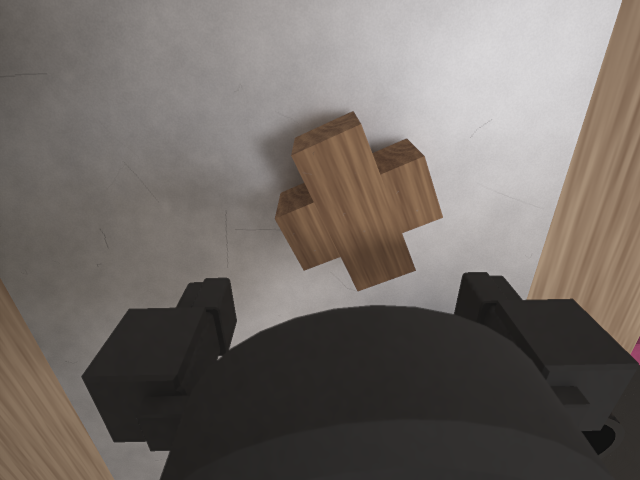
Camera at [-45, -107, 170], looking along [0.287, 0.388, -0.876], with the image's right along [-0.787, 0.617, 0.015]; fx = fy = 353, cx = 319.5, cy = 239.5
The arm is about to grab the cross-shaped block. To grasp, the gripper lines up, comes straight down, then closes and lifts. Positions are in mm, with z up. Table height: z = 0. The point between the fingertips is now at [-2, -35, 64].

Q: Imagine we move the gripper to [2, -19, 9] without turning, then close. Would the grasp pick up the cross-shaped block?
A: Yes
